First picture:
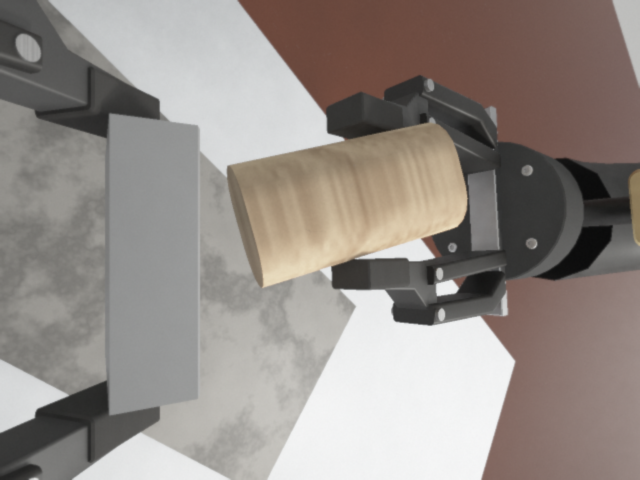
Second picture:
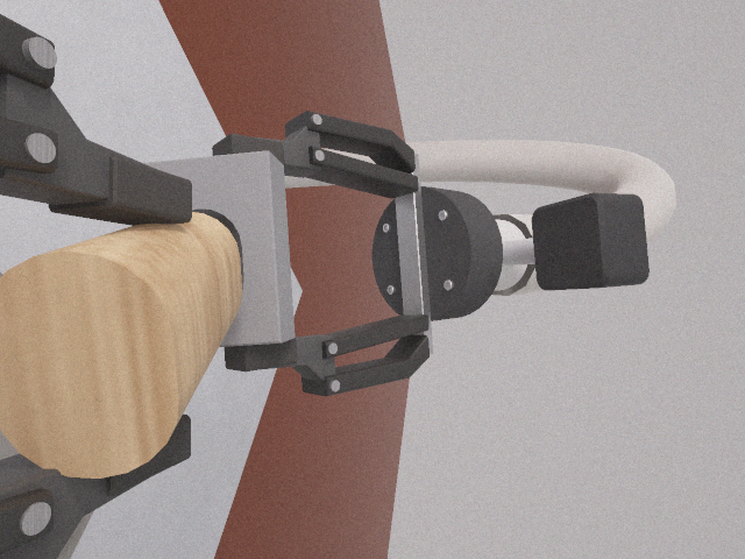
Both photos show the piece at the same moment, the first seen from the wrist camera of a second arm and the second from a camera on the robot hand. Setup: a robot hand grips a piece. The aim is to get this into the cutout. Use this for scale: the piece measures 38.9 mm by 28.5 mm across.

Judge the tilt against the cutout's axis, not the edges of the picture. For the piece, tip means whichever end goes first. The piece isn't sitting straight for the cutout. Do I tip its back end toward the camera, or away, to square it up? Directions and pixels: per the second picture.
Away

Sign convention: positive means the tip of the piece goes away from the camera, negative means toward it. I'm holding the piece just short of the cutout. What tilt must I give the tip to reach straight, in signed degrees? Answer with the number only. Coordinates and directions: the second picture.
-13

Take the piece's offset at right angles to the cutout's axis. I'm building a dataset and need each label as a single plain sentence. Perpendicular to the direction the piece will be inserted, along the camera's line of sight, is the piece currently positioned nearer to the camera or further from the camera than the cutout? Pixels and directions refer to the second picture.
It is positioned nearer to the camera.

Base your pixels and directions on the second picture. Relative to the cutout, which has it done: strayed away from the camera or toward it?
toward

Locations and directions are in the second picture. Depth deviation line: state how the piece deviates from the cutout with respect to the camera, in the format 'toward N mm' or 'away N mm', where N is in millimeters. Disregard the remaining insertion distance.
toward 5.9 mm

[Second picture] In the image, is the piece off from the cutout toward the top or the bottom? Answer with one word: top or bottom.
bottom

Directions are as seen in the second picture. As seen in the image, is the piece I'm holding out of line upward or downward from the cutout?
downward

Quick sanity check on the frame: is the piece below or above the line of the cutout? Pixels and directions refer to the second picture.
Below

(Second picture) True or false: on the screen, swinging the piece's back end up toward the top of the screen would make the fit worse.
False

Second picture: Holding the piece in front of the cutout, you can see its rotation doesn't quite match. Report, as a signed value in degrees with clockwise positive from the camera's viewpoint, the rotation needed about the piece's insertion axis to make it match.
-4 degrees

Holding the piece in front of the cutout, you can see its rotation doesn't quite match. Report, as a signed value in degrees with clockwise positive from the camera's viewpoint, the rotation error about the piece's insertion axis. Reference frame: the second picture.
+4 degrees
